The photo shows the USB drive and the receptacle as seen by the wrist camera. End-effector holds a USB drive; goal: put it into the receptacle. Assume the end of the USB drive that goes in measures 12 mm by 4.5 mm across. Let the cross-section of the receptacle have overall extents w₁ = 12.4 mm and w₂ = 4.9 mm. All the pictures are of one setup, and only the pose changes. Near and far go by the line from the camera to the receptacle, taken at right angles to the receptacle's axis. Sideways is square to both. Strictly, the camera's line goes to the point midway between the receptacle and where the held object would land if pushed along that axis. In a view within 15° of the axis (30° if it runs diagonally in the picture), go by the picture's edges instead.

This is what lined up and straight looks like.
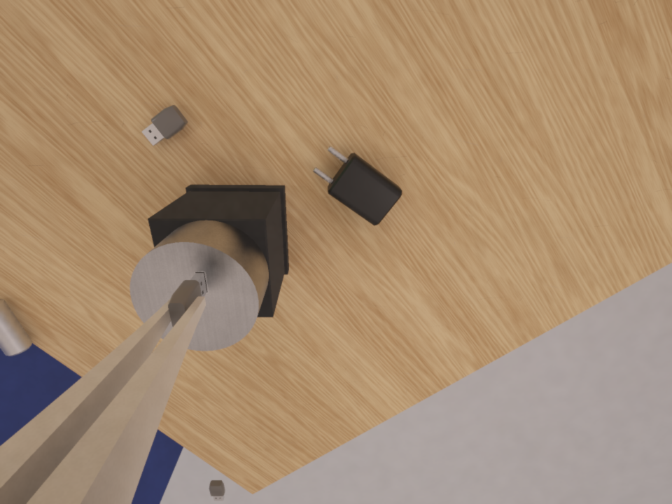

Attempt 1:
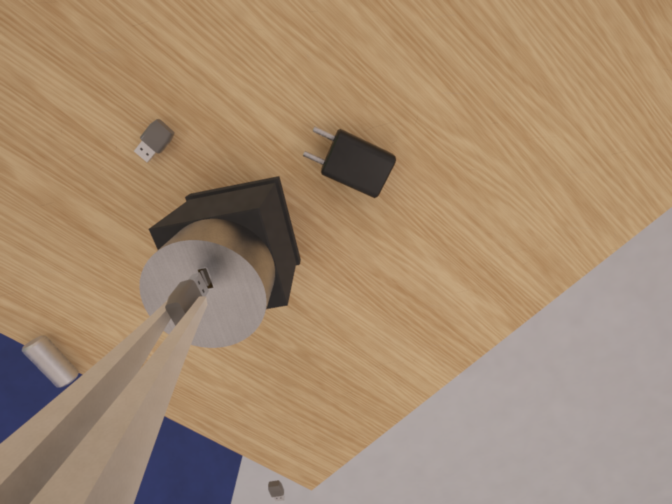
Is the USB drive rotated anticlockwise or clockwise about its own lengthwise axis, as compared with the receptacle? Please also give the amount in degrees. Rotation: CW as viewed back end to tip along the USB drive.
Anticlockwise, 5 degrees
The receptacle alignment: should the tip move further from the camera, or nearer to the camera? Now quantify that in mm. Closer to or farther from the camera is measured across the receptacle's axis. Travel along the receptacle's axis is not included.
Nearer, 1.7 mm
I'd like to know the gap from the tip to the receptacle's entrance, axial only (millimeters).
3.0 mm

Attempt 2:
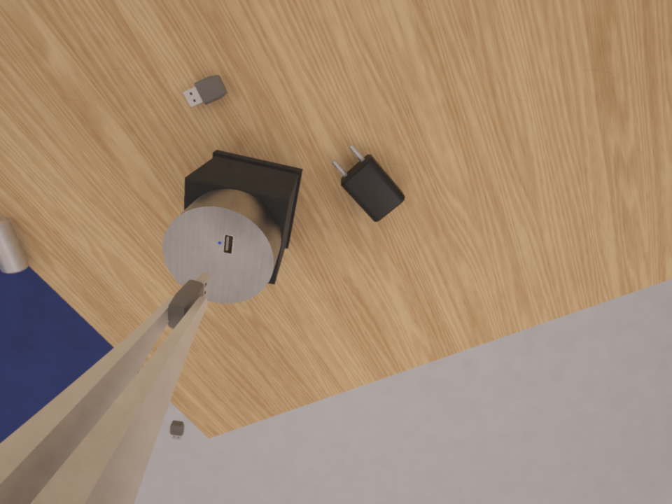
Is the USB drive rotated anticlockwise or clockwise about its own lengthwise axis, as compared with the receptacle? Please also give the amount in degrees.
Clockwise, 1 degree
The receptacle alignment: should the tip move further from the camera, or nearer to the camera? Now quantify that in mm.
Nearer, 5.6 mm
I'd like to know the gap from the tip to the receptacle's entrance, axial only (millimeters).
36.0 mm

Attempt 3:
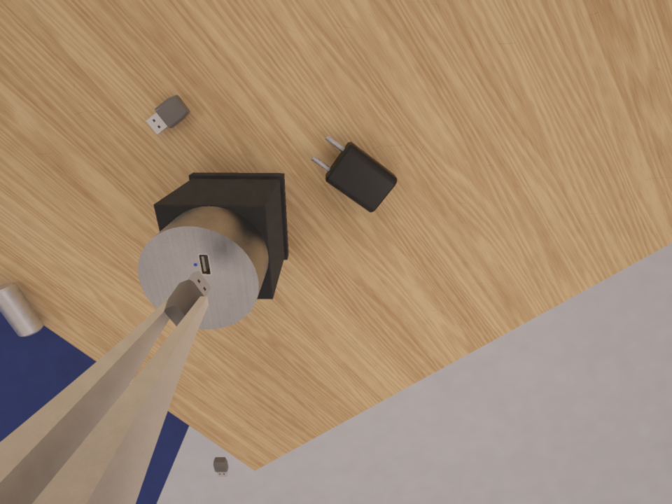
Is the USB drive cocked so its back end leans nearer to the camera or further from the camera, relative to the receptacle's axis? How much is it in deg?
Further, 3 degrees
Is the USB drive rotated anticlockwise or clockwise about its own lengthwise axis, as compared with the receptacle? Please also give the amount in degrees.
Anticlockwise, 24 degrees
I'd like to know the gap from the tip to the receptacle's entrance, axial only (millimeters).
15.2 mm

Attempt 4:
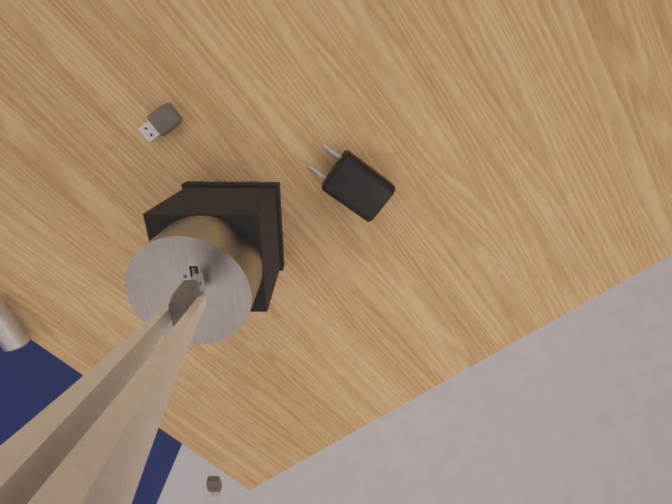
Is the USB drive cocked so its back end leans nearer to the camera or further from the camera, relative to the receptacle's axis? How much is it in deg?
Nearer, 2 degrees
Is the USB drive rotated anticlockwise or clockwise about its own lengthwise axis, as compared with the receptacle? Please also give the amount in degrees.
Anticlockwise, 1 degree
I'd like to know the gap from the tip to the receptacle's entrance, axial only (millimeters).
4.4 mm

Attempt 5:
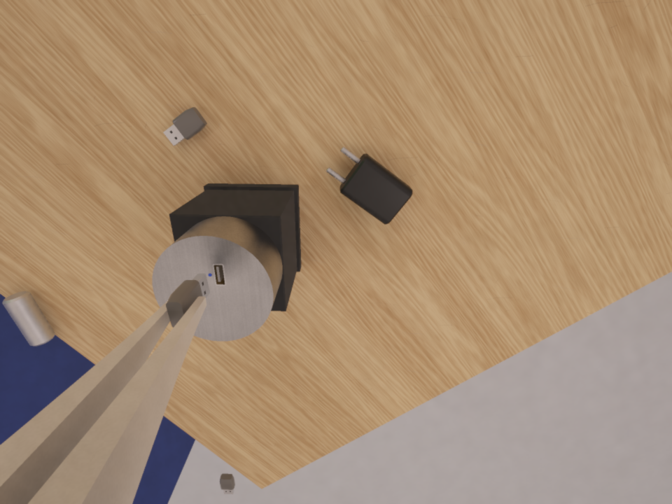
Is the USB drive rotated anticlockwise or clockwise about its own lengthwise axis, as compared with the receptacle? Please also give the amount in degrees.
Anticlockwise, 4 degrees
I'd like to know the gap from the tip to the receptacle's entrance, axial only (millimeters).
10.3 mm

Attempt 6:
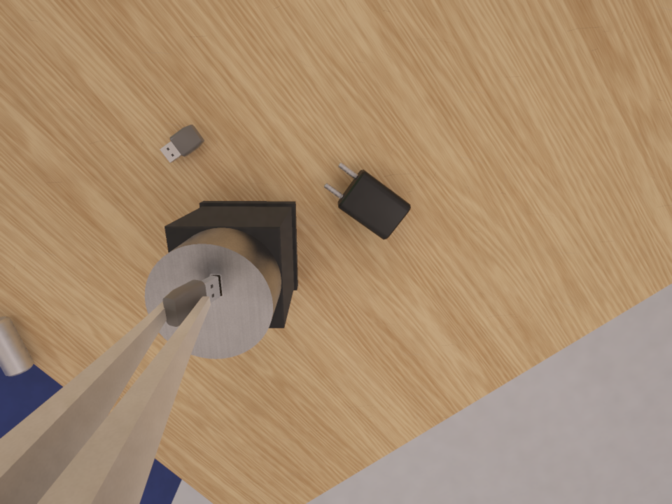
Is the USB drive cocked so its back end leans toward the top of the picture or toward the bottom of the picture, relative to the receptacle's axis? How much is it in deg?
Down, 1 degree
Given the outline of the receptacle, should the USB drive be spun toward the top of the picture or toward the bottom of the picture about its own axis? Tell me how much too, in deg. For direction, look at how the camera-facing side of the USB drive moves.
0 degrees
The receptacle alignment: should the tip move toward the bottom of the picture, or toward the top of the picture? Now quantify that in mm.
Down, 0.1 mm
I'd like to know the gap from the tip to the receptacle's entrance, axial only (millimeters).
1.0 mm
